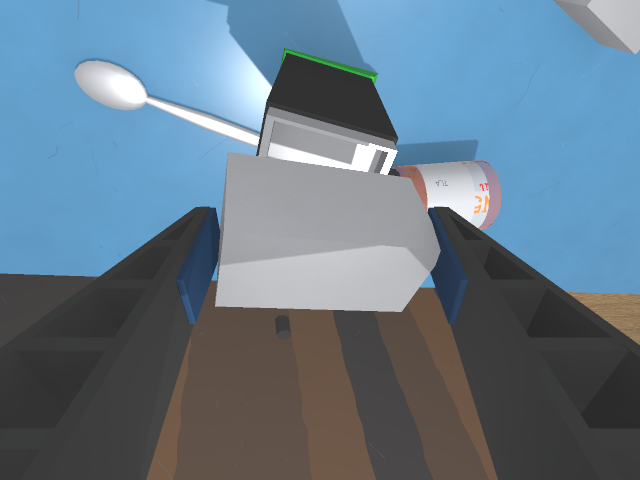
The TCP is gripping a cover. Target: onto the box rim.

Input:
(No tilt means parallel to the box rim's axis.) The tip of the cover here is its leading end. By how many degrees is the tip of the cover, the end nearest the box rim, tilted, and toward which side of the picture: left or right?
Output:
8° to the left
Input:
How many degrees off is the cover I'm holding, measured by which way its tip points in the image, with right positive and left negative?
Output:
-8°
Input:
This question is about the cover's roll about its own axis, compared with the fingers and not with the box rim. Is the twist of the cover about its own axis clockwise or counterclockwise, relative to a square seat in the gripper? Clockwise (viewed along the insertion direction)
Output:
clockwise
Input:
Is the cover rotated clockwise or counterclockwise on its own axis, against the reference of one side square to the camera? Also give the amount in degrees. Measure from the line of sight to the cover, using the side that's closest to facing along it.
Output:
clockwise, 22°
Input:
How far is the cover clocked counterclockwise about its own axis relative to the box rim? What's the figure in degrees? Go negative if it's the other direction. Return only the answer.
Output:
+1
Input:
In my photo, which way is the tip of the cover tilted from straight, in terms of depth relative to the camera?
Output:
Toward the camera
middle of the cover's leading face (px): (313, 201)
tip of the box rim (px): (325, 161)
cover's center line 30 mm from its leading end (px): (326, 270)
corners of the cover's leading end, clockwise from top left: (228, 151), (410, 177), (377, 239), (220, 225)
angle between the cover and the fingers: 14°
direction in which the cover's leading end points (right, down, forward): [-0.14, -0.73, 0.67]
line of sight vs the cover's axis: 42°
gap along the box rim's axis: 35.7 mm
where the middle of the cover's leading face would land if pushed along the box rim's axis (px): (315, 159)
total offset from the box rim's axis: 4.3 mm
